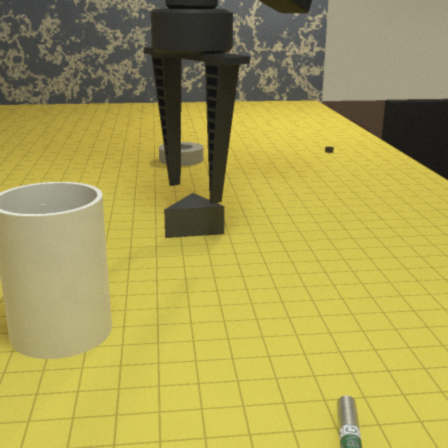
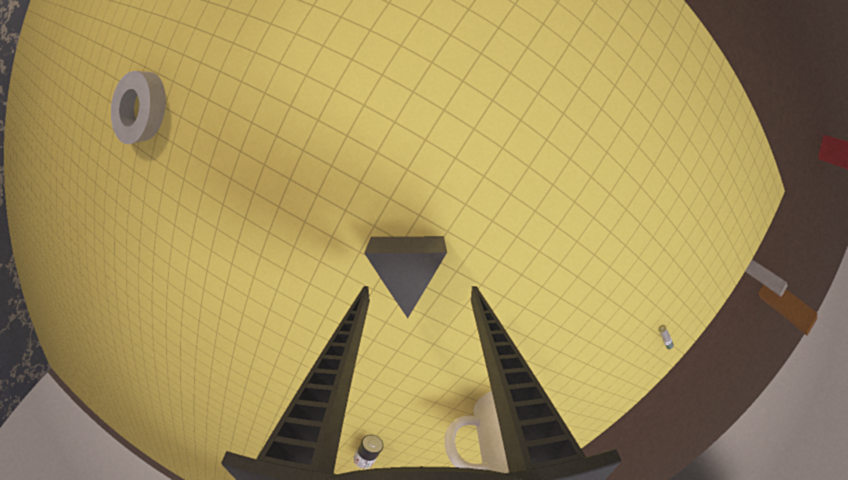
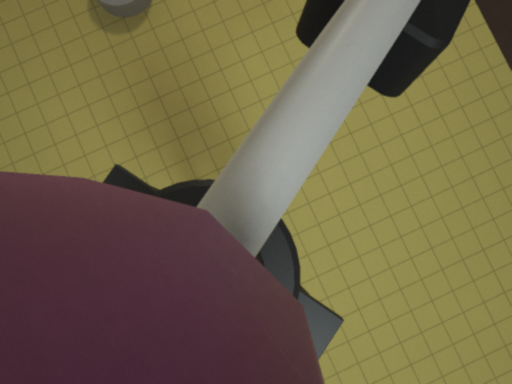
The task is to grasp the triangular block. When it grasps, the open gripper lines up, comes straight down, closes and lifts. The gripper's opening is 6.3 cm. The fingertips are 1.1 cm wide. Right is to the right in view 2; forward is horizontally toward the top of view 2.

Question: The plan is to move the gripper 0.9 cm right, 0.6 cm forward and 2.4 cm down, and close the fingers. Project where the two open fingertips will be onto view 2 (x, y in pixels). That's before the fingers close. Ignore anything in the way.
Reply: [386, 267] and [479, 266]

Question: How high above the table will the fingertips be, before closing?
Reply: 1.7 cm

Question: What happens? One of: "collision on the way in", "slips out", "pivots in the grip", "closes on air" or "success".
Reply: collision on the way in
